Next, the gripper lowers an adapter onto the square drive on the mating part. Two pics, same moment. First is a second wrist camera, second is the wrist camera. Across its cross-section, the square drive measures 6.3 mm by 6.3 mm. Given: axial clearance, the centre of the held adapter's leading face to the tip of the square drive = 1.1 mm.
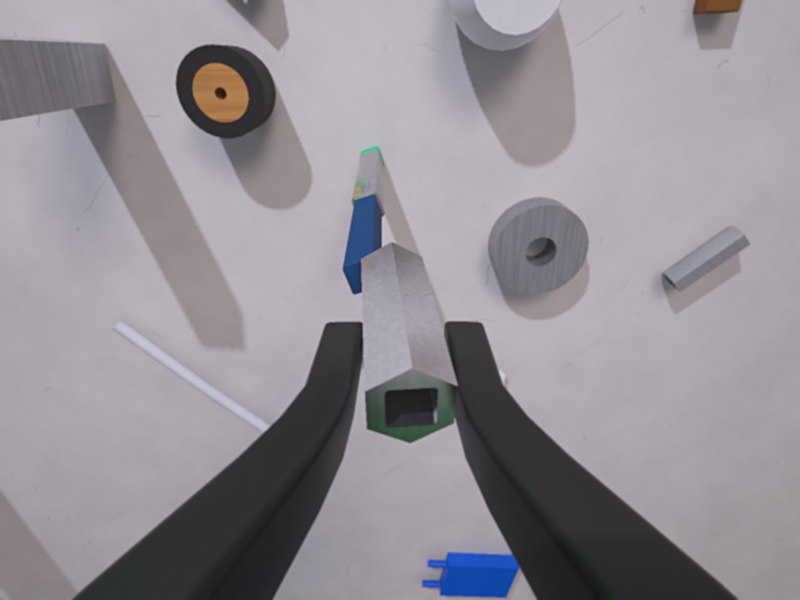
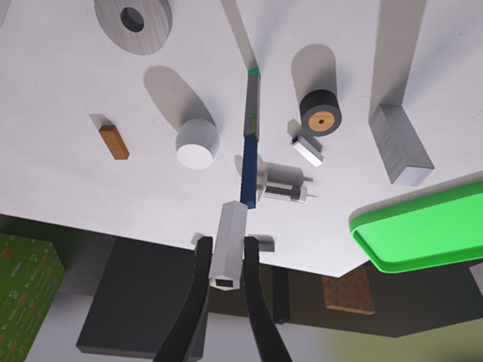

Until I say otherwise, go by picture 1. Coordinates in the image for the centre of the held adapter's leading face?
(391, 272)

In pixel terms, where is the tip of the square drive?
(362, 277)

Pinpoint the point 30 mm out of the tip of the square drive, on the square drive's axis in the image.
(355, 369)

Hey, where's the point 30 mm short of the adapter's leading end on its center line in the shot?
(406, 376)

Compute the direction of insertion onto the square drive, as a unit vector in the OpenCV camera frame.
[-0.05, -0.48, 0.88]

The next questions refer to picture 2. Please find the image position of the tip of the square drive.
(247, 205)

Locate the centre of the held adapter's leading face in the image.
(235, 208)

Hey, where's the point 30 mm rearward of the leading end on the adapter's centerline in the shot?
(226, 268)

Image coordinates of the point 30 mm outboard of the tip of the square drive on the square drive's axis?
(244, 267)

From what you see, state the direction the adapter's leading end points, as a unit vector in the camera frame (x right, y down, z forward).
[0.09, -0.72, 0.69]

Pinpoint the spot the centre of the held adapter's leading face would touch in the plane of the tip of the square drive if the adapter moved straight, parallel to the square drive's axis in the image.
(235, 206)

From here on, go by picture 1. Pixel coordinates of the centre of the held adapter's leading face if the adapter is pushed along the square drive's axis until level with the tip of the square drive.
(391, 270)

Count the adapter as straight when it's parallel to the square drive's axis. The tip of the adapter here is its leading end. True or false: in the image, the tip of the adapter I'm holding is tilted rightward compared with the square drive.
False

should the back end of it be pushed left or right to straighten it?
left

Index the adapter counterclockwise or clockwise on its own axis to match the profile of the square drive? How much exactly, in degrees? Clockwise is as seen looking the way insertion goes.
counterclockwise, 18 degrees

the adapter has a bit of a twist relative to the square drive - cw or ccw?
cw

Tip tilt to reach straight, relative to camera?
4° away from the camera.

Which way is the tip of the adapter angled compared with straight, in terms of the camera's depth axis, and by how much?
Toward the camera, 4°

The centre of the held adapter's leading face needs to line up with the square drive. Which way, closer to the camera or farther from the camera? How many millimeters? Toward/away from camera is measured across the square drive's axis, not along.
farther, 2 mm

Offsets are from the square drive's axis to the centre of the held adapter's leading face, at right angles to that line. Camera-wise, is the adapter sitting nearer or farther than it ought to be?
nearer

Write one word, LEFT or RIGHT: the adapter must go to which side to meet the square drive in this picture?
LEFT

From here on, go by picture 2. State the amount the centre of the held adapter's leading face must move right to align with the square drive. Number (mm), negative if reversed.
6

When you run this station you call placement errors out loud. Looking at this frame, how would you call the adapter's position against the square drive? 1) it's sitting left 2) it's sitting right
1
